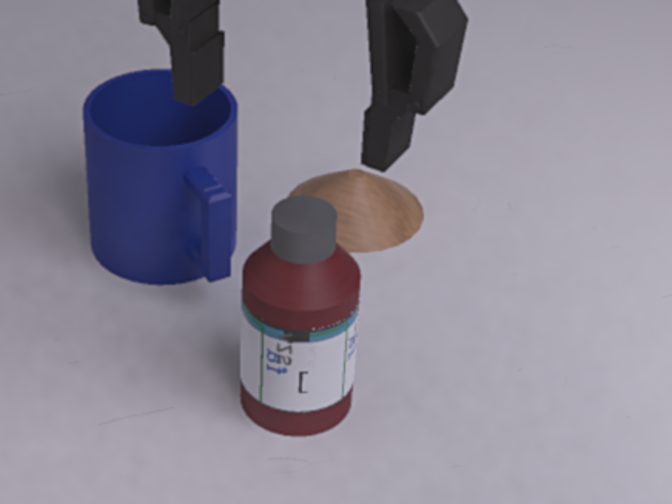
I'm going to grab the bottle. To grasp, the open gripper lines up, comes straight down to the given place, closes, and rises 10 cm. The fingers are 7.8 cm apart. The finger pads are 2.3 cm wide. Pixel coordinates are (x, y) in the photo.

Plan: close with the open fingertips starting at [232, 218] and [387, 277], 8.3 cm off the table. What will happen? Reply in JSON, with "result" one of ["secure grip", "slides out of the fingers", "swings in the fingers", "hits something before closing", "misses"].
{"result": "secure grip"}
